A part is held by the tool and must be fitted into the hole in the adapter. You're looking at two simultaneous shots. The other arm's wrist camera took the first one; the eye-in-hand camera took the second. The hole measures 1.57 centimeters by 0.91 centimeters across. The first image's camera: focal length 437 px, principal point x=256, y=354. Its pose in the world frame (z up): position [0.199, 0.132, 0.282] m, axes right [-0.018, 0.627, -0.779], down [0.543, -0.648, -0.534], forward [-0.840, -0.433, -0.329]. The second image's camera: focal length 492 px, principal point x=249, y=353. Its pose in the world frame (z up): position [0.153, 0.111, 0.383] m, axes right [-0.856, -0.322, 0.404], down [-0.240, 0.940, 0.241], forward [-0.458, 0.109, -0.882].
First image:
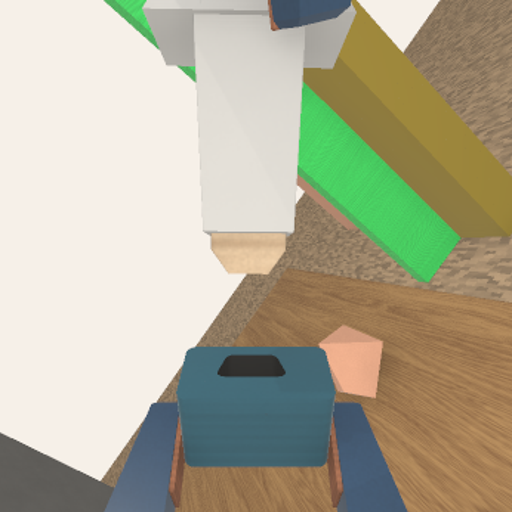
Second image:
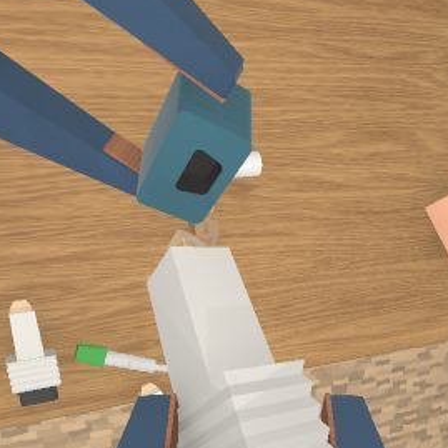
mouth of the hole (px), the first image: x=251, y=365
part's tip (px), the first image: x=248, y=273
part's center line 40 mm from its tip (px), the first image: x=249, y=43
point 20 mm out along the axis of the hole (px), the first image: x=251, y=286
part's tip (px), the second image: x=179, y=239
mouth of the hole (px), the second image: x=199, y=175
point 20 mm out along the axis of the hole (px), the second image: x=196, y=231
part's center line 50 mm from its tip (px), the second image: x=241, y=435
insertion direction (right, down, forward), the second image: [0.00, -0.88, 0.47]
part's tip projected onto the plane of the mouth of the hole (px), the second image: x=185, y=167
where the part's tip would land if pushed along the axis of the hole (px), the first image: x=249, y=376
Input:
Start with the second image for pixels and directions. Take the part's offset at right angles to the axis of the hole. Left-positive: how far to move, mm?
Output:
-4.1 mm
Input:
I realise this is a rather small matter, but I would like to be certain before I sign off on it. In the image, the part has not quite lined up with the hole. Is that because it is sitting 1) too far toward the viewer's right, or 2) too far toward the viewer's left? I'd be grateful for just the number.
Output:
2
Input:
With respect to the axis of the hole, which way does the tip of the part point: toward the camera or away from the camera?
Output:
toward
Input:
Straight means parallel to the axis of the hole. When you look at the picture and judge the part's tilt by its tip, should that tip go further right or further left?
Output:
The tip should go further right.
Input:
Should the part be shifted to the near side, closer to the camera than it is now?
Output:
No
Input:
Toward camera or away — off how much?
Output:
2.0 mm toward the camera.
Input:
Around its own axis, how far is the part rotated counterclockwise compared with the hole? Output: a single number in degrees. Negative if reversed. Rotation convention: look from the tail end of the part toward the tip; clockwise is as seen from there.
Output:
1
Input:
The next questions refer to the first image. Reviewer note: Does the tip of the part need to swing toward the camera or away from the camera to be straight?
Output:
The tip needs to swing 21° away from the camera.
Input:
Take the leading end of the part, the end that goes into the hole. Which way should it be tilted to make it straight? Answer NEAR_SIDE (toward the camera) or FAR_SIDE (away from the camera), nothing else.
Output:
FAR_SIDE
